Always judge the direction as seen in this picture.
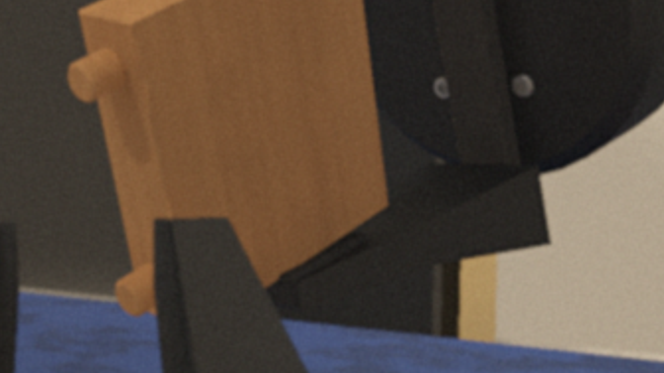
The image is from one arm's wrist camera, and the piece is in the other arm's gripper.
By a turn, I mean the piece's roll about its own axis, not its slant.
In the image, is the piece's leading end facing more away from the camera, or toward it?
toward
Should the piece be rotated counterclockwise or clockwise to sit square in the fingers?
counterclockwise
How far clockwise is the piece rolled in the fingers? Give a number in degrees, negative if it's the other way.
+11
